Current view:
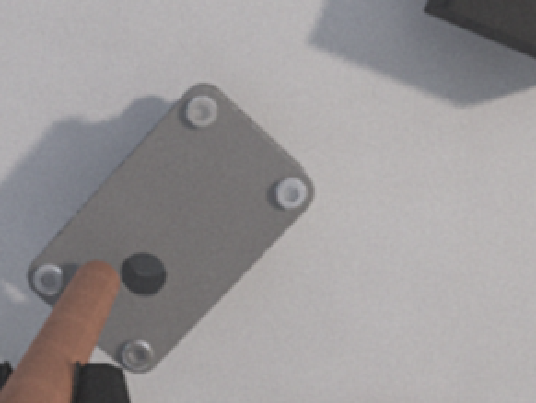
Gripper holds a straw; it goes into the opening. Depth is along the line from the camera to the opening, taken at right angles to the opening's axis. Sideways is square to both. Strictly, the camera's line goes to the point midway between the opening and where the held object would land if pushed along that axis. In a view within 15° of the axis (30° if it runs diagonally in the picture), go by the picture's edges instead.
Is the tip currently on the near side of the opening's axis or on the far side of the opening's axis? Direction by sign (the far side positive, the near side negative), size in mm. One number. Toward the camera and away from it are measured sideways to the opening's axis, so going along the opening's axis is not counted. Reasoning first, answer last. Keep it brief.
Tip at (96,282), opening at (142,275)
Gap along the axis ≈ 5.6 mm
Pushed straight in, it lands at (100,275)
Its miss has a component of 16.3 px to the far side
Scale that way ≈ 4.2 px/mm
Offset = 16.3 / 4.2 = 3.9 mm
=> +3.9
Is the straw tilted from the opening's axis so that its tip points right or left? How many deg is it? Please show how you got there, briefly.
Tip at (96,282)
50 mm back along its center line: (47,378)
If it were straight, that would be at (47,378)
The difference has a component of 0.0 px left
At about 6.36 px/mm, that's 0.0 / 6.36 = 0.0 mm
Its tail end leans asin(0.0 / 50) = 0° that way
=> 0°
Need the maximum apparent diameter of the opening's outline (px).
47 px
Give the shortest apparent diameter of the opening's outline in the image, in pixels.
45 px
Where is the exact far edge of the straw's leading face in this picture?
(88,303)
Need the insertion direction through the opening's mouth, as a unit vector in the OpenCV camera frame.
[0.00, -0.17, 0.99]
